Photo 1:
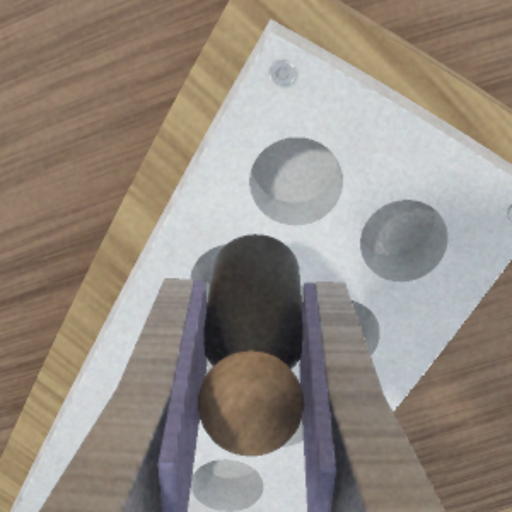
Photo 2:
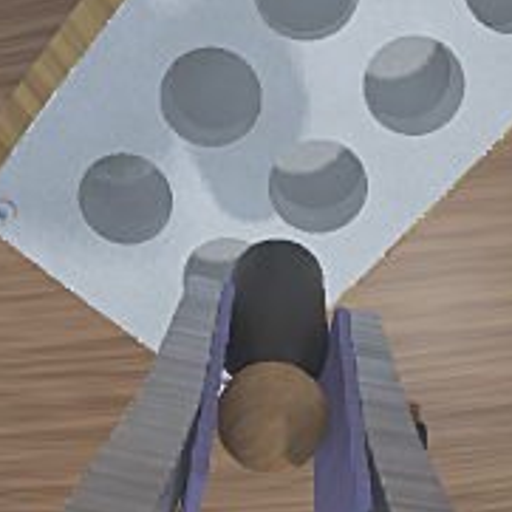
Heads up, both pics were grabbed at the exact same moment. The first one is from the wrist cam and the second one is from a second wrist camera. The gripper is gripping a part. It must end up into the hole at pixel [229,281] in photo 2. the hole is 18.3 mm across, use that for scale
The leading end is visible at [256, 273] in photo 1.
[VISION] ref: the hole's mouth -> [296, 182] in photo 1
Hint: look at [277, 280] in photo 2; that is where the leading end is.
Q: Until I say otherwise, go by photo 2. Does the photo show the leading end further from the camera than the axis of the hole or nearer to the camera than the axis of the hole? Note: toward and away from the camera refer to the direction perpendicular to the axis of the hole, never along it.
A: Nearer
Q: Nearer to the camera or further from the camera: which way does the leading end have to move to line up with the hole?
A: Further
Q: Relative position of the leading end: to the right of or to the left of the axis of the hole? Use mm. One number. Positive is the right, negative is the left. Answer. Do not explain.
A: 8.5
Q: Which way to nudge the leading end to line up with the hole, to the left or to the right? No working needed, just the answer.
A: Left
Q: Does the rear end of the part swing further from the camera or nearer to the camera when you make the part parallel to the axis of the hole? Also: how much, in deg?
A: 0.0°
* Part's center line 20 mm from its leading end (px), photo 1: [253, 331]
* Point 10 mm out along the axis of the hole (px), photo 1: [298, 200]
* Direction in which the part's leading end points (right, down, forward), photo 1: [0.03, -0.43, 0.90]
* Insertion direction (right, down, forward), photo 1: [0.03, -0.43, 0.90]
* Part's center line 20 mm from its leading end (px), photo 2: [274, 341]
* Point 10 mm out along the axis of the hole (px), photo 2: [225, 305]
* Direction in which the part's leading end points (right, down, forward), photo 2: [0.03, -0.43, 0.90]
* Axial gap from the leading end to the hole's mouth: 17.8 mm
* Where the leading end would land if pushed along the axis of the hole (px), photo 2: [278, 238]
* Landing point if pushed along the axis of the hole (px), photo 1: [257, 233]
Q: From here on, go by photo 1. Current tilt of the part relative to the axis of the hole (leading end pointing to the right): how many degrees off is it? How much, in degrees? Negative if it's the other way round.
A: 0.0
